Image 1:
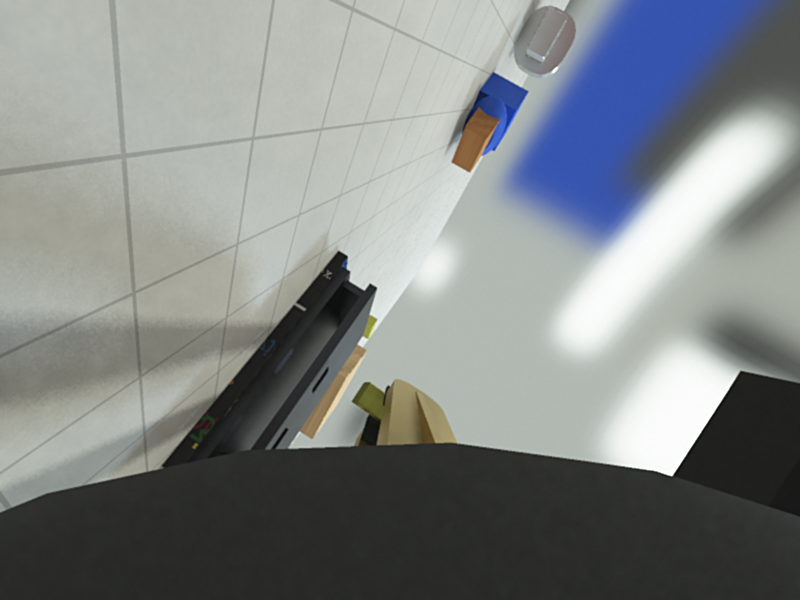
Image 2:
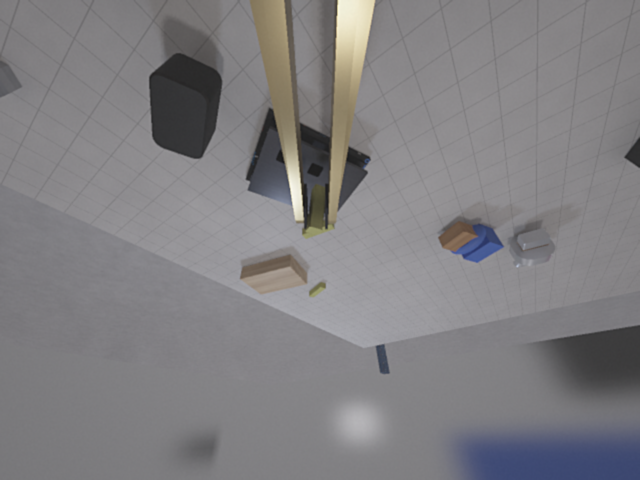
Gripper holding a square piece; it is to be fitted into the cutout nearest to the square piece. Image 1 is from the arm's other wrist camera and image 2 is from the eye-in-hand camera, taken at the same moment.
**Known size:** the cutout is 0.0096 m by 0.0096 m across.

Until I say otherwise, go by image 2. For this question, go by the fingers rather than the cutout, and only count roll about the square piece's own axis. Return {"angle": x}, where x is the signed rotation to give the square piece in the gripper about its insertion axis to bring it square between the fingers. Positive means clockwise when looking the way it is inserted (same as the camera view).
{"angle": -23}

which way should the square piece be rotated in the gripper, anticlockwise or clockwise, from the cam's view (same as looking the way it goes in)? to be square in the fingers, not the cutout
anticlockwise

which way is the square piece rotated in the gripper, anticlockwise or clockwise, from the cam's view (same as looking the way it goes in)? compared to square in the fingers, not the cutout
clockwise

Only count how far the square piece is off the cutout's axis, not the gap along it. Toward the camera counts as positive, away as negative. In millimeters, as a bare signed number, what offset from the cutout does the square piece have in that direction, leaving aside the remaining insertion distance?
-5.4

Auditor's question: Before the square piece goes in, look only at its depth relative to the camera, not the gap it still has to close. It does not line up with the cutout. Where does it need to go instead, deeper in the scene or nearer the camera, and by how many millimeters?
Nearer the camera, 5.4 mm

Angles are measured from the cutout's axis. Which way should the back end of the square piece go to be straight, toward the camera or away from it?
Toward the camera, by 14°.

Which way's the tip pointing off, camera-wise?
Toward the camera.

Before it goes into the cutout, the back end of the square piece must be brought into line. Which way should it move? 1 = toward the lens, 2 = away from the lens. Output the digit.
1

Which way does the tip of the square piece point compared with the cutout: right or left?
Right

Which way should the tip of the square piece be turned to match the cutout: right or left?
Left

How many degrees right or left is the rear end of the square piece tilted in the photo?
8° left.

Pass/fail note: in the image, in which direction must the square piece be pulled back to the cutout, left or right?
Left

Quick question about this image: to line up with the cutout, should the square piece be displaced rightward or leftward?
It should be displaced leftward.
